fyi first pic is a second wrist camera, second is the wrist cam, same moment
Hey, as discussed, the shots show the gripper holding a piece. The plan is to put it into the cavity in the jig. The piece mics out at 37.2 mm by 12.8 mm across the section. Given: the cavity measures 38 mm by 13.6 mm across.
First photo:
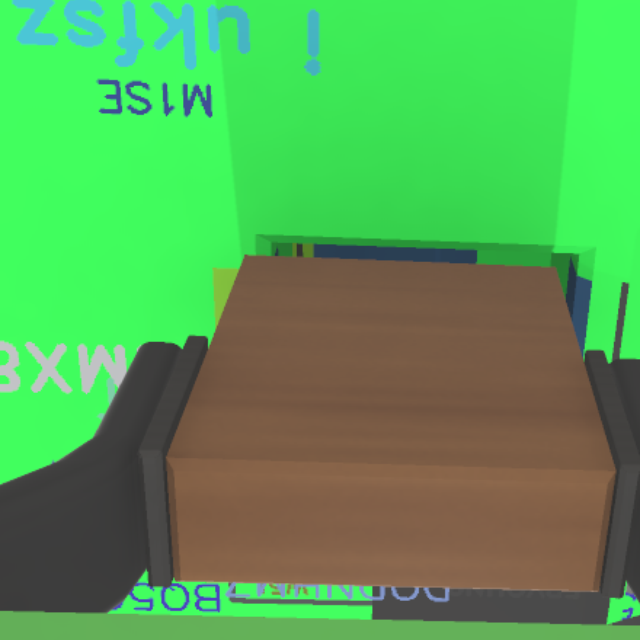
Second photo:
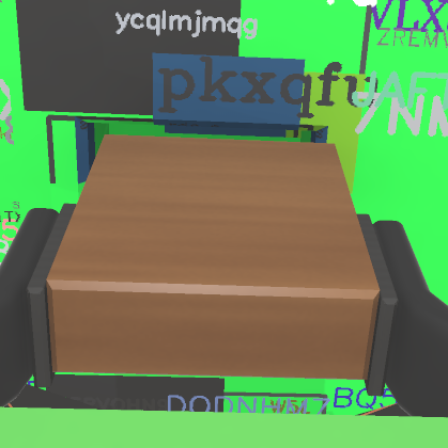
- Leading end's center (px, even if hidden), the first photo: (399, 306)
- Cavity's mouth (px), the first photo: (424, 303)
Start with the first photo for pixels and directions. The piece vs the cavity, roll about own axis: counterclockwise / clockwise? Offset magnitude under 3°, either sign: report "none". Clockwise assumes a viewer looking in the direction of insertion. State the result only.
none
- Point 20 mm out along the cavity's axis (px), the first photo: (425, 385)
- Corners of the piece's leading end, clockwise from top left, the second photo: (110, 137), (329, 145), (322, 206), (111, 198)
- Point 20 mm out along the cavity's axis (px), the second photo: (195, 226)
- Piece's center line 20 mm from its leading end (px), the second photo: (216, 232)
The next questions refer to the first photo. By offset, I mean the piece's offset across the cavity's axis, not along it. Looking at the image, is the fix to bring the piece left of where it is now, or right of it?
The fix is to bring it right.
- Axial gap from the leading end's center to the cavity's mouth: 0.0013 m
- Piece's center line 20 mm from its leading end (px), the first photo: (396, 389)
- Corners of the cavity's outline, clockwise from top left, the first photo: (269, 247), (581, 259), (570, 356), (271, 346)
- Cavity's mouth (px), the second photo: (201, 167)
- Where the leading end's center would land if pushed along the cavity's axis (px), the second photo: (219, 169)
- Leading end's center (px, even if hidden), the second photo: (219, 172)
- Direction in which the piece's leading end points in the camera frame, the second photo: [-0.03, -0.41, 0.91]
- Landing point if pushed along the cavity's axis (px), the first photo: (399, 301)
